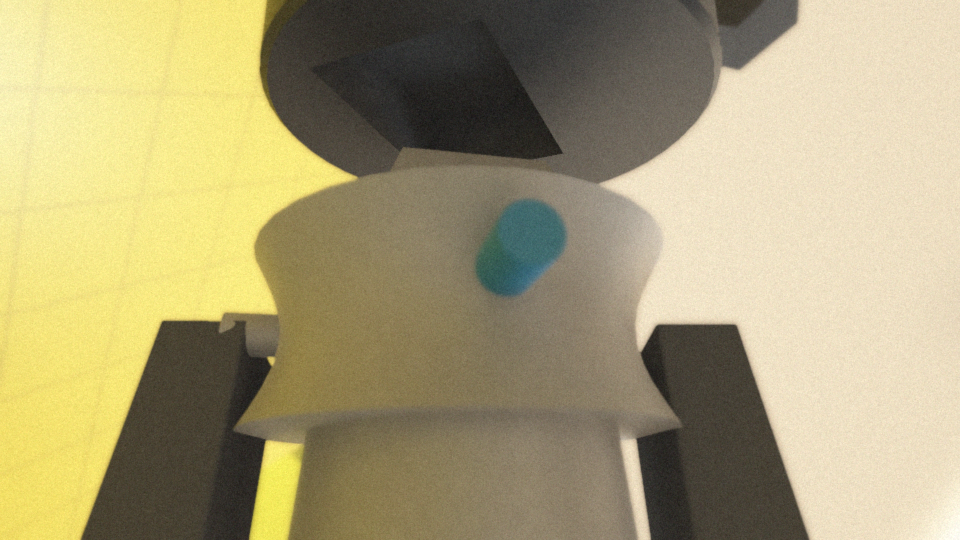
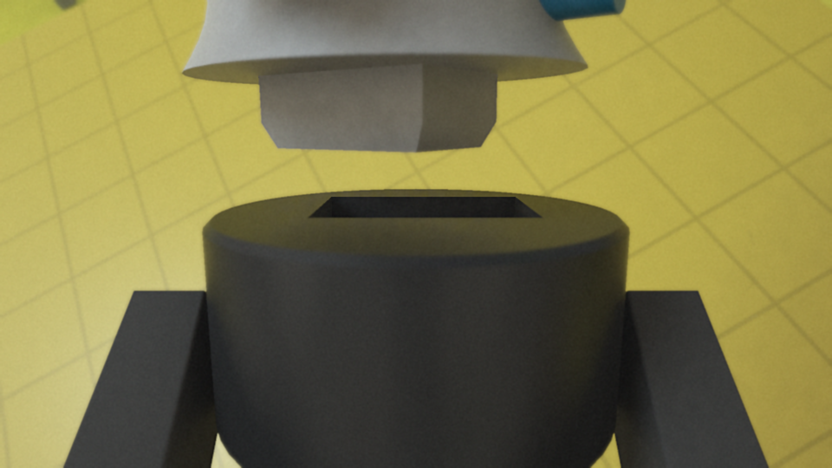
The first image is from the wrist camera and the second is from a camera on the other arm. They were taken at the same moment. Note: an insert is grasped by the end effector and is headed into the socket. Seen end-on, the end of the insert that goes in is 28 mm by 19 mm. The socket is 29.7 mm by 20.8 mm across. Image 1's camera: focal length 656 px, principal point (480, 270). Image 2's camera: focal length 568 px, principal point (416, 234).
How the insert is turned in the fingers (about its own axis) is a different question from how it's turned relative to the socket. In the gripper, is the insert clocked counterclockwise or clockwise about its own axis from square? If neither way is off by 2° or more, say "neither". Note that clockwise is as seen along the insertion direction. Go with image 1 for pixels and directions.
clockwise
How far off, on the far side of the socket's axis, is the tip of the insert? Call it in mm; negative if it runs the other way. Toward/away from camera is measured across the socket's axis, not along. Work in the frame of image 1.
+6.8
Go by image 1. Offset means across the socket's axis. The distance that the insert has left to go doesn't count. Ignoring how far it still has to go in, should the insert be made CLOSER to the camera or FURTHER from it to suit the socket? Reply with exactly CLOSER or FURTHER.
CLOSER
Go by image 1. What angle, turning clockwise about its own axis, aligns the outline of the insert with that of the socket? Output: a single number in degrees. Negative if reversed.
-35
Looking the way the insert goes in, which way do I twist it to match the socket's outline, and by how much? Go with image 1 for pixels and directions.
Counterclockwise, 35°
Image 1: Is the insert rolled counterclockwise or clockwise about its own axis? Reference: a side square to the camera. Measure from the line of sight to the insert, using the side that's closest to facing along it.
clockwise
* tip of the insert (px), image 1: (456, 198)
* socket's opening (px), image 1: (450, 115)
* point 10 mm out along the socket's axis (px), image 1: (449, 188)
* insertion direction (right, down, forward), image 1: [0.00, -0.95, 0.32]
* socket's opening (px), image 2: (424, 205)
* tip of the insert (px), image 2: (379, 148)
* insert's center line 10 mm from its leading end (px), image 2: (377, 76)
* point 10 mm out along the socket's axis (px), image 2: (424, 135)
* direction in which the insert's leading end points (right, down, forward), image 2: [0.01, 0.98, 0.19]
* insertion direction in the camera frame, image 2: [0.00, 0.98, 0.19]
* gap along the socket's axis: 8.2 mm
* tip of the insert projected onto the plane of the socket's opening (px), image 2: (379, 203)
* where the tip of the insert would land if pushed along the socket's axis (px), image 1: (457, 143)
